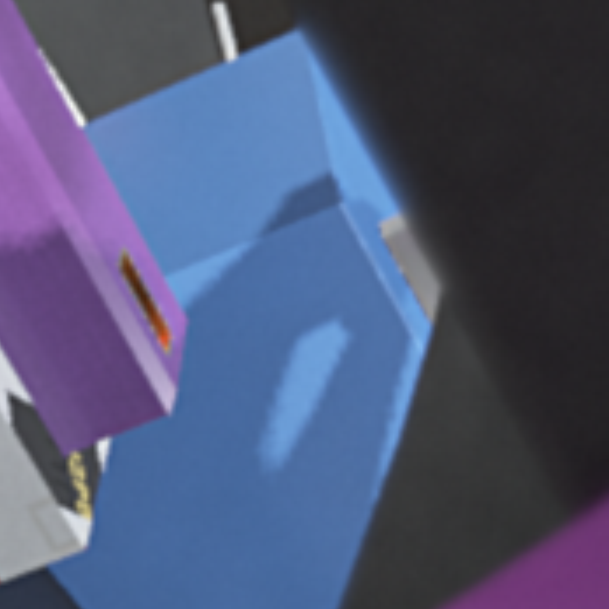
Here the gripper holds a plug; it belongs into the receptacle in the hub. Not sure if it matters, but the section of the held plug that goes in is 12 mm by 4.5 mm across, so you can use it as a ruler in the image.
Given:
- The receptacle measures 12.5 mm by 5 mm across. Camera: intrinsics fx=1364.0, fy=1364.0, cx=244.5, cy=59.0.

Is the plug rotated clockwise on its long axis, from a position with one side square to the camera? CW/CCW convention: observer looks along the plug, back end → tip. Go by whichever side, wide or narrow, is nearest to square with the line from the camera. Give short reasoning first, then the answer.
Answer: Across its tip, its midline runs from [379, 231] to [428, 319]
Square to the camera, that would run from [379, 226] to [430, 325]
So it's rolled about 25° counterclockwise
So: No

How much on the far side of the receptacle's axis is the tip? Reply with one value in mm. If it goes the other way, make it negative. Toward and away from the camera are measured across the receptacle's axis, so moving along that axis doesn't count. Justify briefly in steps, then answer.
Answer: Tip at [404, 275], receptacle at [145, 301]
Gap along the axis ≈ 32.3 mm
Pushed straight in, it lands at [143, 381]
Its miss has a component of 31.0 px to the near side
Scale that way ≈ 2.62 px/mm
Offset = 31.0 / 2.62 = 11.8 mm
So: -11.8

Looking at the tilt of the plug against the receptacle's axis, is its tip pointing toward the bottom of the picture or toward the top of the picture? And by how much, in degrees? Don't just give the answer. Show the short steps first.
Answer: Tip at [404, 275]
10 mm back along its center line: [486, 234]
If it were straight, that would be at [489, 241]
The difference has a component of 7.3 px toward the top of the picture
At about 9.35 px/mm, that's 7.3 / 9.35 = 0.8 mm
Its back end leans asin(0.8 / 10) = 5° that way, so its tip points toward the bottom of the picture
So: Down, 5°

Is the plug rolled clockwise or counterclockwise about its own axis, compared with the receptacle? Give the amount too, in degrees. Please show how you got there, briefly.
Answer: Across its tip, its midline runs from [379, 231] to [428, 319]
Matched to the receptacle, that would run from [379, 231] to [428, 318]
So it's rolled about 2° clockwise
So: Clockwise, 2°

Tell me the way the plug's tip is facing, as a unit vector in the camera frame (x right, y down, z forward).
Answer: [-0.88, 0.47, 0.11]
